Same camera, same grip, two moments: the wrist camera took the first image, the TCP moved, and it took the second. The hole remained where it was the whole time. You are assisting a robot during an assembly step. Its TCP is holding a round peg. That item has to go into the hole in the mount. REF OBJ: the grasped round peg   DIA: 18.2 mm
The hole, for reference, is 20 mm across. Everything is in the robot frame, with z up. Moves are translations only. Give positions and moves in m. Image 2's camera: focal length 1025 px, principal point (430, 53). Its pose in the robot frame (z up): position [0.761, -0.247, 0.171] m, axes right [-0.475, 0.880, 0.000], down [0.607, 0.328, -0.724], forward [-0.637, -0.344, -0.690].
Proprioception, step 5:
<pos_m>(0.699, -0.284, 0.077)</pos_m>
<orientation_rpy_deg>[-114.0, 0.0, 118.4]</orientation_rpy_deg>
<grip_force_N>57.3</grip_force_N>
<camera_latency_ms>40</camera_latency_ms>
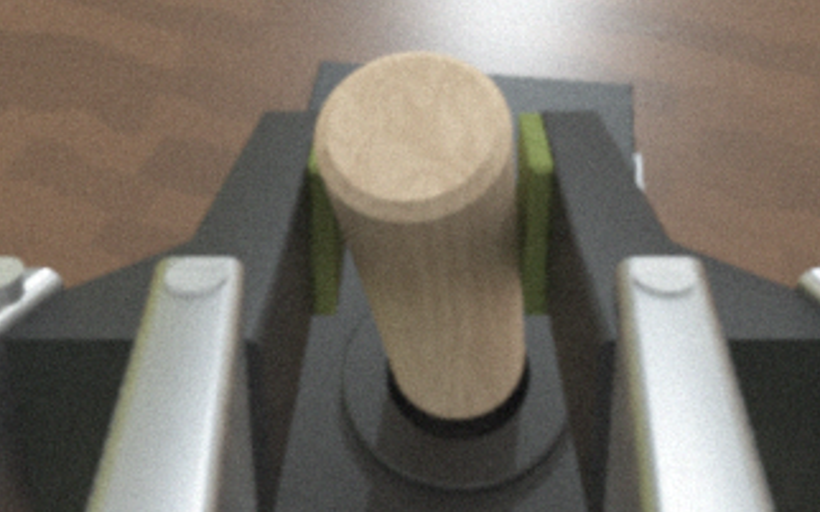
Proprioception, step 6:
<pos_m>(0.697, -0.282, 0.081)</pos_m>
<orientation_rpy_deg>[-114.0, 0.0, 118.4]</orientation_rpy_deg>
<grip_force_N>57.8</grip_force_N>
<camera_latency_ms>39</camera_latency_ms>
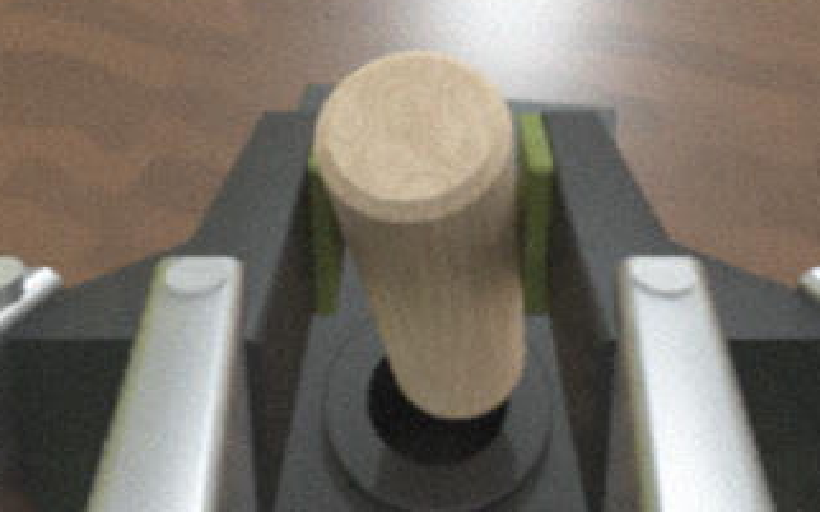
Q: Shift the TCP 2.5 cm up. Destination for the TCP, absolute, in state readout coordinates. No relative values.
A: (0.697, -0.282, 0.106)
